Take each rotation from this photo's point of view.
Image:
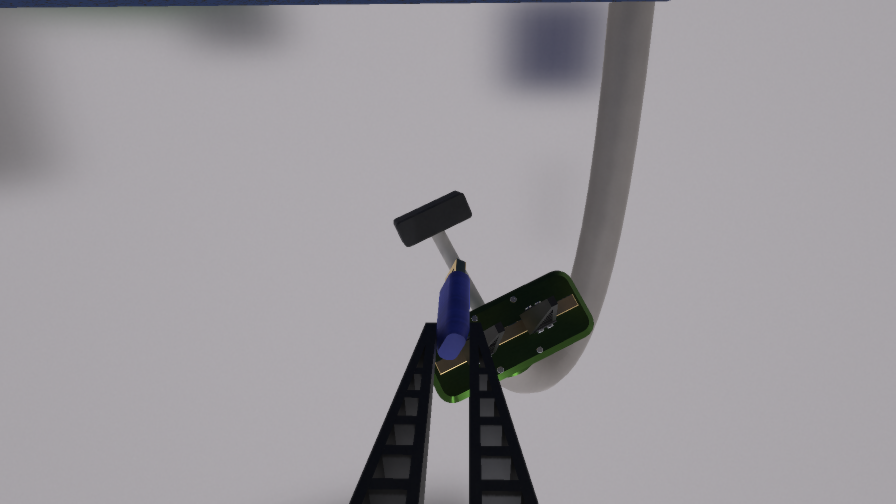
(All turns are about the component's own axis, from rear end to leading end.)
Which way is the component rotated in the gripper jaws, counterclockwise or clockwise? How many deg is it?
Clockwise, 26°
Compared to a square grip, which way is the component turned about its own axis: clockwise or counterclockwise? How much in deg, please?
Clockwise, 26°
